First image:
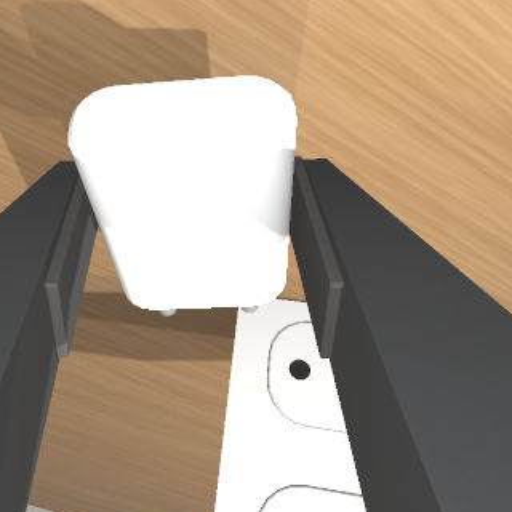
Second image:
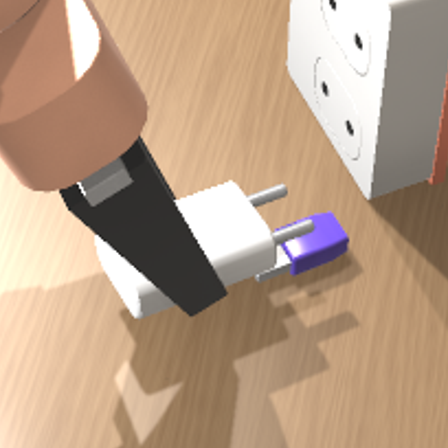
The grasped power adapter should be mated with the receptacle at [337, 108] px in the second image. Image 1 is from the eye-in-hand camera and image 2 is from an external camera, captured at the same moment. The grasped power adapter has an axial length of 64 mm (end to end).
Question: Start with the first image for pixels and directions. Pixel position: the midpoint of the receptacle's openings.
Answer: (336, 374)

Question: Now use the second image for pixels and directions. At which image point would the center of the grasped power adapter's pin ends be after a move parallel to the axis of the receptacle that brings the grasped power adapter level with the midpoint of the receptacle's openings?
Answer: (381, 178)

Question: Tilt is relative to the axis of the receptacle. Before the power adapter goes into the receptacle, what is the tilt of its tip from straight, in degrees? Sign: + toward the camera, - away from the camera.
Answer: -2°

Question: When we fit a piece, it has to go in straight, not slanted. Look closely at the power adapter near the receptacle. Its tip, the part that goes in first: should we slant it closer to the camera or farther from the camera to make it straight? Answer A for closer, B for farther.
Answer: A

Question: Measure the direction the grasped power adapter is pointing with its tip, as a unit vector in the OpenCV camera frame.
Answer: [0.89, -0.31, 0.33]

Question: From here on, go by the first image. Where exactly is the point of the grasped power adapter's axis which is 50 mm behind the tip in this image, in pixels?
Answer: (188, 174)

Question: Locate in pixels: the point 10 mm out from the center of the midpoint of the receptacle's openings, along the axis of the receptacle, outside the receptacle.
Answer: (342, 360)

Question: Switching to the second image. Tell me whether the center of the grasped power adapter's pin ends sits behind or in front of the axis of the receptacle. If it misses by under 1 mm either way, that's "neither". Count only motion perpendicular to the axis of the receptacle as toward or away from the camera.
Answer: In front

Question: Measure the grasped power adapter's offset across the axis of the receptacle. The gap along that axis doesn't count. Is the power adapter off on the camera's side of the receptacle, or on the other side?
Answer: the camera's side

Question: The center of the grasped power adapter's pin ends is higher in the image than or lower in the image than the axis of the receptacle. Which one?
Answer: Lower

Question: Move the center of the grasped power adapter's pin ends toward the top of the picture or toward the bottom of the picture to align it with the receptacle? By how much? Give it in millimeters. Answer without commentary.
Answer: Up, 26.8 mm

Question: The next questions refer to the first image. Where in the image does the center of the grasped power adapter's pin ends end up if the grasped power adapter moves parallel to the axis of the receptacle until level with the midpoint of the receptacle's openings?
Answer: (211, 356)

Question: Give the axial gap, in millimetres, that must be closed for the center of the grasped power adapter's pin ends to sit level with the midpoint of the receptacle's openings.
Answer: 29.9 mm

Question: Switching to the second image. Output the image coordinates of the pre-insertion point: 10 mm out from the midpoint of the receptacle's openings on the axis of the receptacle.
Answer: (310, 117)

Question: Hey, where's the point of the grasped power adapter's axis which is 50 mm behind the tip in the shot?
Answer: (157, 259)

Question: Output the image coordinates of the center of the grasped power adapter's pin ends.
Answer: (298, 206)

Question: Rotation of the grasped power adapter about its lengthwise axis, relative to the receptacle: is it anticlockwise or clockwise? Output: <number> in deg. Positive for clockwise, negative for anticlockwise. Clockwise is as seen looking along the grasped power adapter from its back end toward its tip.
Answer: -9

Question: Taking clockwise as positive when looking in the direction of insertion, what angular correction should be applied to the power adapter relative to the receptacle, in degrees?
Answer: 9°

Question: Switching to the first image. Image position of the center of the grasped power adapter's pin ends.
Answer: (208, 306)

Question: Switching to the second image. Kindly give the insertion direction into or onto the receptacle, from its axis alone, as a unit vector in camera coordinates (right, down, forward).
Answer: [0.91, -0.29, 0.30]

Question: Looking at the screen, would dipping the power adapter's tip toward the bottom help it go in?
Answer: Yes

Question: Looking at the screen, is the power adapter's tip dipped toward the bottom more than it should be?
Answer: No
